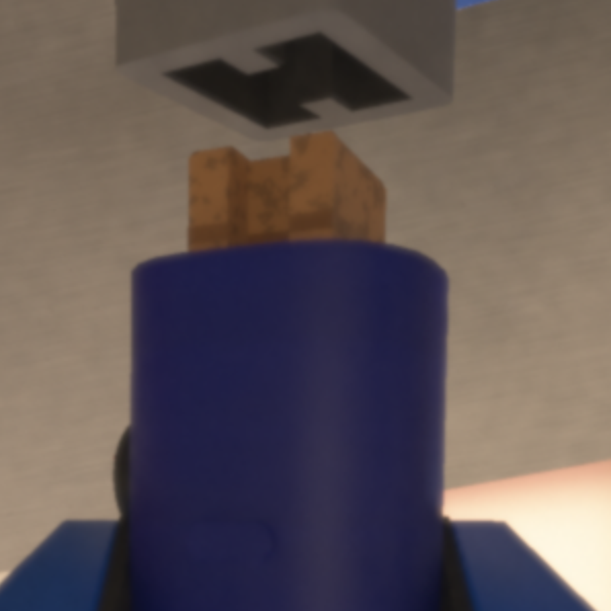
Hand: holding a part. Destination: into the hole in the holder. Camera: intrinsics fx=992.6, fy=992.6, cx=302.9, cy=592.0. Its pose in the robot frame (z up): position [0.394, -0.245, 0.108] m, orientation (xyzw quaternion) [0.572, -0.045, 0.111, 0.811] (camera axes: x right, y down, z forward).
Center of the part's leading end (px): (291, 167)
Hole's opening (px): (290, 86)
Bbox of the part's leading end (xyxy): [201, 132, 377, 196]
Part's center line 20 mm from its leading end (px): (288, 415)
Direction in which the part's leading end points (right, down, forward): [0.02, -1.00, -0.06]
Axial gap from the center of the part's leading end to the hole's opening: 5.6 mm
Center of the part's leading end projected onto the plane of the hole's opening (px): (292, 94)
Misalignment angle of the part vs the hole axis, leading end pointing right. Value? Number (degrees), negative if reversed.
0
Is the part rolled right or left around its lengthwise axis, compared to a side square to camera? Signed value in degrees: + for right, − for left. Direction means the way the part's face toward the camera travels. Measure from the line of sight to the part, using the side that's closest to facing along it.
-24
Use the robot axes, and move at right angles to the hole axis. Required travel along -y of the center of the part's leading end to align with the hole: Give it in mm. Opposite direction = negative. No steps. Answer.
-1.6
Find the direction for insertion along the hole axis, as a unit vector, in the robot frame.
[0.24, -0.20, -0.95]
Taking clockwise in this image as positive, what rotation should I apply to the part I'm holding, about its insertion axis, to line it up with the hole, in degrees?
-9°
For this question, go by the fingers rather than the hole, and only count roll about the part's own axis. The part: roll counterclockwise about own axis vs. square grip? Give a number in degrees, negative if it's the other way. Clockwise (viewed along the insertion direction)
25
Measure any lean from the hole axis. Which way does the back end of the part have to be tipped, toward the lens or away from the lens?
Away from the lens
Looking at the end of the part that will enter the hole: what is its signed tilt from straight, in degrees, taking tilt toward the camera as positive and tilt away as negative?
-3°
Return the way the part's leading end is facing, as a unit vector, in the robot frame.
[0.24, -0.26, -0.94]
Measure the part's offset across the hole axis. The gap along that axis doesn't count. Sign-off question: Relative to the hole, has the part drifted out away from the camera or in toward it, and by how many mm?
Out away from the camera, 1.7 mm
